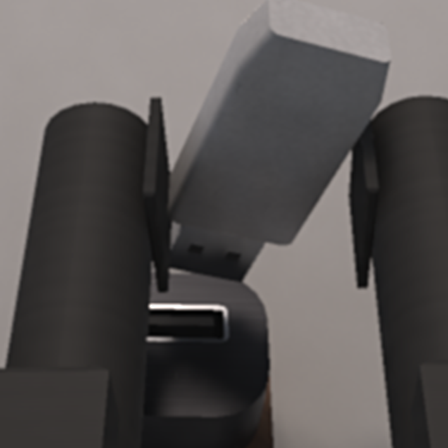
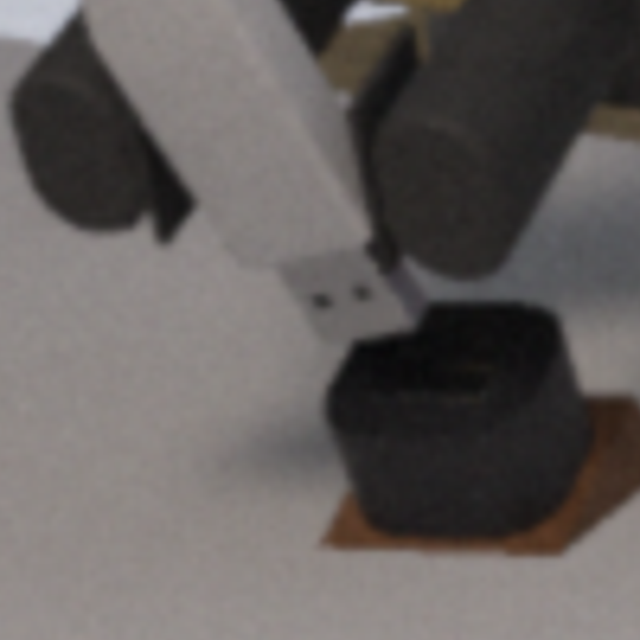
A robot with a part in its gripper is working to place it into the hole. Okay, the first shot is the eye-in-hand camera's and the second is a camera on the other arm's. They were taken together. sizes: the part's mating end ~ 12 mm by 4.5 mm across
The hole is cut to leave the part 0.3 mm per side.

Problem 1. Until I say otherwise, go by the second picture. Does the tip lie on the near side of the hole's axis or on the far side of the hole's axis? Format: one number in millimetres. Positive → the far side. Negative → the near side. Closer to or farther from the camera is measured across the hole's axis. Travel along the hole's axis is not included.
-1.6

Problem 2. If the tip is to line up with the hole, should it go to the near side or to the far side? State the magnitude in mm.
Far side, 1.6 mm

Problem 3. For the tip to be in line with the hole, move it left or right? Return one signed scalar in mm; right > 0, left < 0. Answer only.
3.6

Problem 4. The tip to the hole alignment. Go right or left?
Right

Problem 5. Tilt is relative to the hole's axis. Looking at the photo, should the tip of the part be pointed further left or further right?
It should be pointed further left.

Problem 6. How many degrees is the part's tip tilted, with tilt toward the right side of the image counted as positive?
12°

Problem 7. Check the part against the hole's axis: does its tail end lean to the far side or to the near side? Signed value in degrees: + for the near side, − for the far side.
-7
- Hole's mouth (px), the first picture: (181, 323)
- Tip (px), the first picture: (201, 262)
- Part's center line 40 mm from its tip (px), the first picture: (308, 67)
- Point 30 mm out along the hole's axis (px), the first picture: (194, 194)
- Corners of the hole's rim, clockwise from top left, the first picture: (138, 307), (224, 309), (224, 339), (137, 337)
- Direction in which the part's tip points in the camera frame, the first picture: [-0.34, 0.66, 0.67]
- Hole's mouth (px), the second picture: (434, 384)
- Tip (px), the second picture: (377, 325)
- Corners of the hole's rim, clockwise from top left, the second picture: (390, 369), (495, 370), (479, 400), (373, 398)
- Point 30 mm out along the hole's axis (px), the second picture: (355, 152)
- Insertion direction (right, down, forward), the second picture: [0.22, 0.70, 0.68]
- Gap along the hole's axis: 10.6 mm
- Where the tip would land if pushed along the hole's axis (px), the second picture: (405, 404)
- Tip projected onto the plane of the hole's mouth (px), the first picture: (196, 304)
